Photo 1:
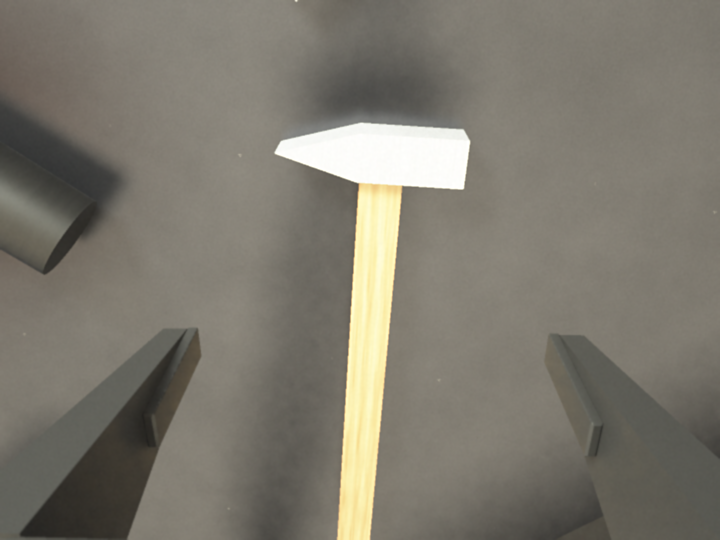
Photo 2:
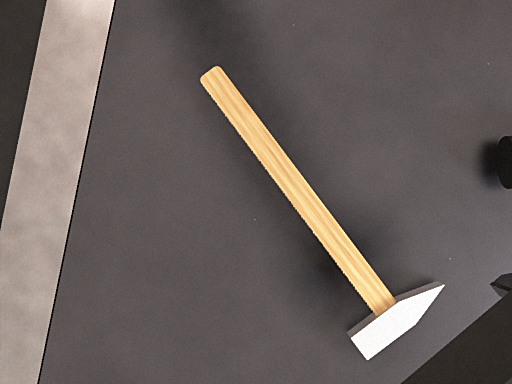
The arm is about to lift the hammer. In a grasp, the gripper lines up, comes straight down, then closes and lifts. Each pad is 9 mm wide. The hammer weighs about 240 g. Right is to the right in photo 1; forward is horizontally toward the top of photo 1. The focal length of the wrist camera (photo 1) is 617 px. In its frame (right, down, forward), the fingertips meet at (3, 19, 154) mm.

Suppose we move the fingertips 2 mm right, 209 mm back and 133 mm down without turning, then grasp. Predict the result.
It swings in the fingers, since they grip too far from its center of mass.

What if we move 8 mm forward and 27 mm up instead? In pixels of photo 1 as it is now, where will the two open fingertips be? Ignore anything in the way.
(161, 378) and (583, 386)

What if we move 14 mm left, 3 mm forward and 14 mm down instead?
(161, 305) and (482, 310)
